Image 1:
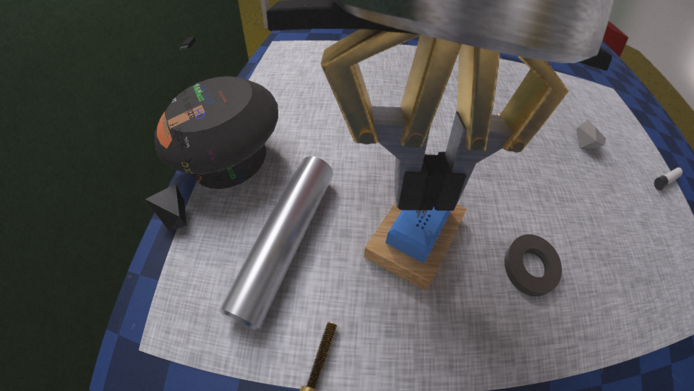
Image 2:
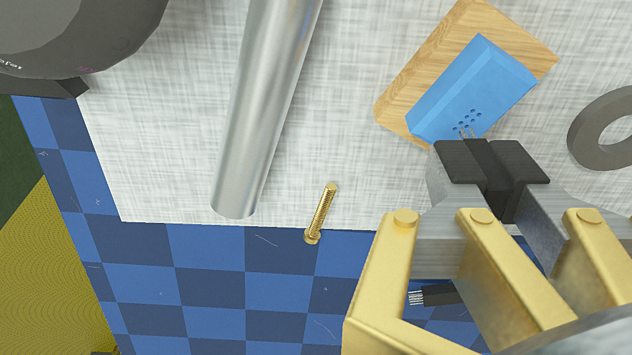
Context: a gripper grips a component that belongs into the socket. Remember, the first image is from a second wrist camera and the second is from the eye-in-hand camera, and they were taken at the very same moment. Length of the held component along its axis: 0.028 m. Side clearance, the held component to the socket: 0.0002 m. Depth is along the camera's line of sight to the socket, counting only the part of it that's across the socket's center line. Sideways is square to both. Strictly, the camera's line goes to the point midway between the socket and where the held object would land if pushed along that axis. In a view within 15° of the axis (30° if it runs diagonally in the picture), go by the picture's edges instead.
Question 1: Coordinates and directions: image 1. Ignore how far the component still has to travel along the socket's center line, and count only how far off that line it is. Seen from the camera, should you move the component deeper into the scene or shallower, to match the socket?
Deeper
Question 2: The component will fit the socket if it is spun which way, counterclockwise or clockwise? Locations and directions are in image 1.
clockwise
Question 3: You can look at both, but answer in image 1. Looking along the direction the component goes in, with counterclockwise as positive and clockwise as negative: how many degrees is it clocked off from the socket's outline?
31°
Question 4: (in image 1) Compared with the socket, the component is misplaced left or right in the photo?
Left
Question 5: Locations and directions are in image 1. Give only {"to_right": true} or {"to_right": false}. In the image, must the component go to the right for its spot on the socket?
{"to_right": true}
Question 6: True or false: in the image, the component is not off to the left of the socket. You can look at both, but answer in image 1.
False
